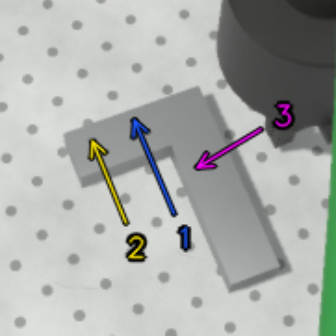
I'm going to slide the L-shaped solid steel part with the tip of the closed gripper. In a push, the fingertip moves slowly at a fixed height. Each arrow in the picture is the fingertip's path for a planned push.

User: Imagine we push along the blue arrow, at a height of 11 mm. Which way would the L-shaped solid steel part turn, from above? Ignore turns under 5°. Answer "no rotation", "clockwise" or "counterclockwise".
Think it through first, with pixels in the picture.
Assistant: The push goes from [174, 214] to [134, 120].
In the picture, it goes mostly up.
The center of mass is at [182, 173].
The push's line passes left of the center of mass.
Pushing up, left of the center of mass, turns it clockwise.
Answer: clockwise
